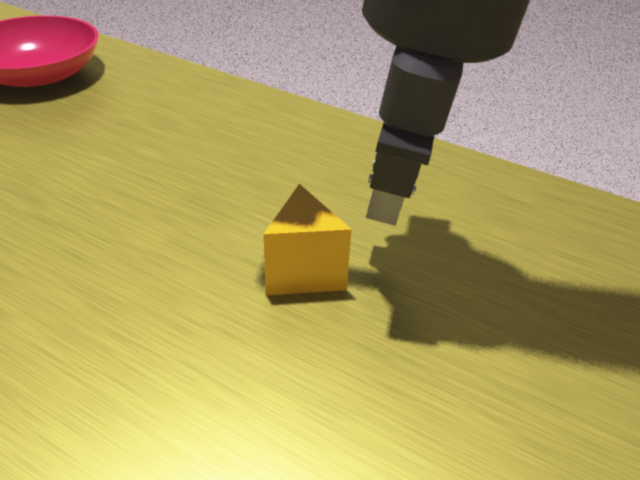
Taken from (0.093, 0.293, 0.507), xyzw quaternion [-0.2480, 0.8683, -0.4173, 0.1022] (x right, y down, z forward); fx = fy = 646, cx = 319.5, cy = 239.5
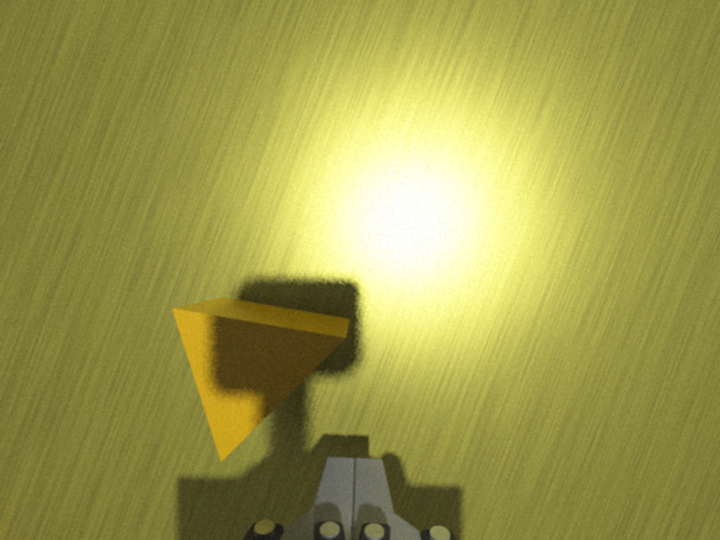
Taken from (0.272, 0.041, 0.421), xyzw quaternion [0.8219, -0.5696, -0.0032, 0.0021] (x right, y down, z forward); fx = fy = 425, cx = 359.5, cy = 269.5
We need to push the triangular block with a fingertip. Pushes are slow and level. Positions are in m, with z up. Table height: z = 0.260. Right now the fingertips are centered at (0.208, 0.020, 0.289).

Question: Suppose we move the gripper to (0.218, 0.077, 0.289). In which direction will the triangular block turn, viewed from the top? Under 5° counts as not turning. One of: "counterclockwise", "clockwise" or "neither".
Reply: clockwise

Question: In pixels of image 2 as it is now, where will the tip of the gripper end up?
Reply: (191, 391)

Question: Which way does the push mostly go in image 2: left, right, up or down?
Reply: left
